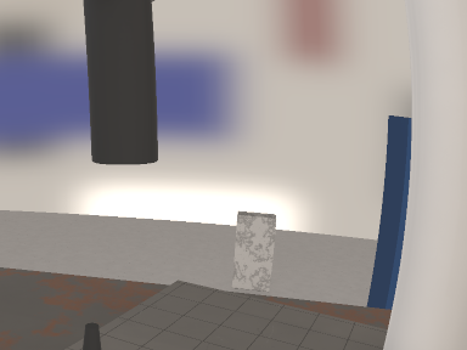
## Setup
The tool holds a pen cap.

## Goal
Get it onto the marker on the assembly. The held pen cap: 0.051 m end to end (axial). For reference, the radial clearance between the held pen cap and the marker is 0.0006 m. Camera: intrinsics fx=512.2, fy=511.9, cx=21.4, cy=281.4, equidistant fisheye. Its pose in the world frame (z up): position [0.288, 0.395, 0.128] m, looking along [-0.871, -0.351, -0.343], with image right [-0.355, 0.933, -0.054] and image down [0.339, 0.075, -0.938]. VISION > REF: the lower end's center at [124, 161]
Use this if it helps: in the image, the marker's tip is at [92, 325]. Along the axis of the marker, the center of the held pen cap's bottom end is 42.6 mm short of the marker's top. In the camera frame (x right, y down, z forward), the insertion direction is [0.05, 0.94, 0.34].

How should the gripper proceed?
Move the pen cap 8.2 mm left and 1.6 mm to the far side. Then push it straight on.
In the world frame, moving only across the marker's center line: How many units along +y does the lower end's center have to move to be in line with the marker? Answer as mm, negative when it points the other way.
-8.4
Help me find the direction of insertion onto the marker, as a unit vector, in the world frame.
[0.00, 0.00, -1.00]
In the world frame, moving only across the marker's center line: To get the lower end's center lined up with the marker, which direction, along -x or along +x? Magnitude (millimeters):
0.1 mm +x
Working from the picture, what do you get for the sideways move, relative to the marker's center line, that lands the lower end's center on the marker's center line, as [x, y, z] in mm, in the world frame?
[0.1, -8.4, 0.0]
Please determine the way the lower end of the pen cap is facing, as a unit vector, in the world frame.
[0.00, 0.01, -1.00]
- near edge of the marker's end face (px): [91, 328]
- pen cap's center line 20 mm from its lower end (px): [121, 74]
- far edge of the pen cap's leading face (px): [123, 157]
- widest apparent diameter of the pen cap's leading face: 66 px
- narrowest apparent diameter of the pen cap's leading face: 8 px
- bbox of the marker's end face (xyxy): [85, 322, 98, 328]
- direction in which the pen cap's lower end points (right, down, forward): [0.06, 0.94, 0.34]
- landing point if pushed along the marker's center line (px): [123, 328]
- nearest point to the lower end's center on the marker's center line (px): [89, 160]
